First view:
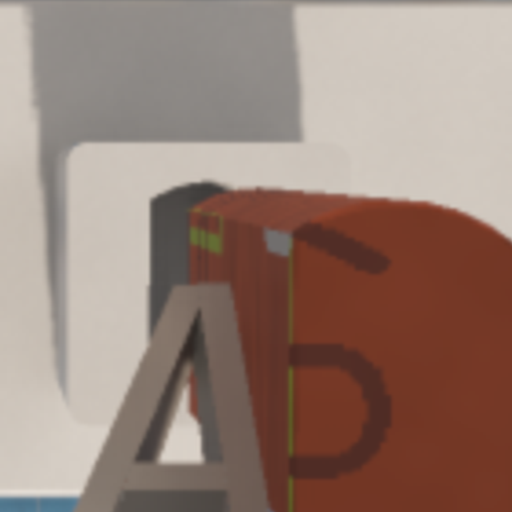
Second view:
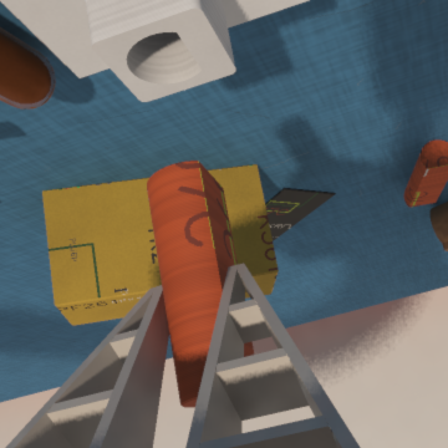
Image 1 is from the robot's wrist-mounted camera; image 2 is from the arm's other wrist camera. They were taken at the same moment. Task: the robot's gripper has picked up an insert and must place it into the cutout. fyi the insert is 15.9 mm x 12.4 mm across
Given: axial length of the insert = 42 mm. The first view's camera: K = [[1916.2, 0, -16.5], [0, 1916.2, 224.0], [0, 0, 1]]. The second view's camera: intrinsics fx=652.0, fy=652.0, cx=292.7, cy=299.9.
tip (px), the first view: [257, 310]
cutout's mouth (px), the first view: [208, 284]
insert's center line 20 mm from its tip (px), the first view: [310, 338]
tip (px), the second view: [189, 180]
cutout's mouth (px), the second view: [168, 59]
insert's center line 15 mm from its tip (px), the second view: [201, 254]
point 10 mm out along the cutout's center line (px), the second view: [175, 103]
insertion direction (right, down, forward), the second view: [-0.20, -0.95, 0.25]
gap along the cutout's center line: 0.027 m
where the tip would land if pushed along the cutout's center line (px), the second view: [168, 59]
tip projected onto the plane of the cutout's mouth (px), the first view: [208, 284]

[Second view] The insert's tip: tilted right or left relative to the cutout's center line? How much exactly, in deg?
0°

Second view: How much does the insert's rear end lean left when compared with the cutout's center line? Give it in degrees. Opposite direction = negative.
0
